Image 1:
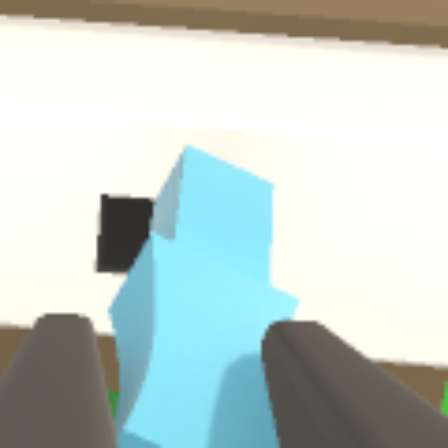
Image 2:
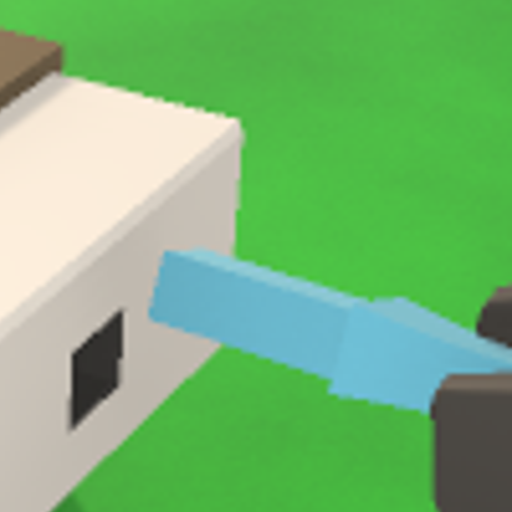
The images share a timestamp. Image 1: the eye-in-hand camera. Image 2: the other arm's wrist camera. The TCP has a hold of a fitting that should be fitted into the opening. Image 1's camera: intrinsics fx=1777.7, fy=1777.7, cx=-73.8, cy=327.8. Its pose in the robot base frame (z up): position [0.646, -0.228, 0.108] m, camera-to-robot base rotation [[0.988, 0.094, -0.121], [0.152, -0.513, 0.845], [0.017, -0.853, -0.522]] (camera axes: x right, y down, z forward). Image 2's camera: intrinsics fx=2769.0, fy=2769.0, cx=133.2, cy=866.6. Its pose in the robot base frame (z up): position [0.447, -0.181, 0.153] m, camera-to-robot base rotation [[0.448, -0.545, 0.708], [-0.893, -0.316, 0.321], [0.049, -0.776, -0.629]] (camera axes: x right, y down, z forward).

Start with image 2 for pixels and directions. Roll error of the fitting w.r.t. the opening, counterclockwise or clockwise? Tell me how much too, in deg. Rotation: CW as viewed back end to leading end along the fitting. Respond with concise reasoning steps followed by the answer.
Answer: Across its leading end, its midline runs from (165, 314) to (181, 250)
Matched to the opening, that would run from (170, 311) to (176, 252)
So it's rolled about 21° clockwise
So: 21° clockwise

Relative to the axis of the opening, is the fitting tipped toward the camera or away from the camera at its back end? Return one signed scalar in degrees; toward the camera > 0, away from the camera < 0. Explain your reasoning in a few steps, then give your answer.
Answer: If it were straight, the fitting would be seen about 68° from end-on
It's seen about 68° from end-on
Its back end leans 68 - 68 = 0°
So: 0

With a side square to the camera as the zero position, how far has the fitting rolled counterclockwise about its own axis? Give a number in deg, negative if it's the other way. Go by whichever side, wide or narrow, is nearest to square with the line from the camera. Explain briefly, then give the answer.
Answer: Across its leading end, its midline runs from (165, 314) to (181, 250)
Square to the camera, that would run from (163, 314) to (183, 250)
So it's rolled about 9° counterclockwise
So: 9

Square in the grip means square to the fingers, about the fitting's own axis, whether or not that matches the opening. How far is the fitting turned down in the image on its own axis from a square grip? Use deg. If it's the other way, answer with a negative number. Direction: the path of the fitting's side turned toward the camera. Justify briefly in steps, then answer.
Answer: Across its leading end, its midline runs from (165, 314) to (181, 250)
Square in the fingers, that would run from (170, 311) to (176, 252)
So it's rolled about 21° up in the image
So: -21

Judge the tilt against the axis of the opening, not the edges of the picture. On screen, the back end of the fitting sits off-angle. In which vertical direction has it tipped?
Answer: Down

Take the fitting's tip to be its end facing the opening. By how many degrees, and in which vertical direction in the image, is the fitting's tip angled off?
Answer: 2° up
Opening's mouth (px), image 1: (153, 238)
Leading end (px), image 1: (213, 190)
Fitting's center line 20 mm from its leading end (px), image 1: (202, 312)
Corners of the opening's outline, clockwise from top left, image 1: (105, 198), (209, 207), (201, 277), (99, 268)
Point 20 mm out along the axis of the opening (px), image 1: (142, 353)
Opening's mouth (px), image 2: (96, 369)
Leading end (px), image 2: (173, 282)
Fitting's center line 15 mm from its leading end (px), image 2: (325, 331)
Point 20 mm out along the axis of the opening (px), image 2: (299, 428)
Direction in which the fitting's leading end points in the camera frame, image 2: [-0.88, -0.35, 0.32]
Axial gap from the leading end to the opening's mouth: 4.9 mm
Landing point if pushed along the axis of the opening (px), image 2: (124, 269)
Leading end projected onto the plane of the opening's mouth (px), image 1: (214, 165)

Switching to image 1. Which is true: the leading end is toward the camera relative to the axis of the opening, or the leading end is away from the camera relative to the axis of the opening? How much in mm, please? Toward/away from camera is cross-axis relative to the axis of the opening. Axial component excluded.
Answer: 7.7 mm toward
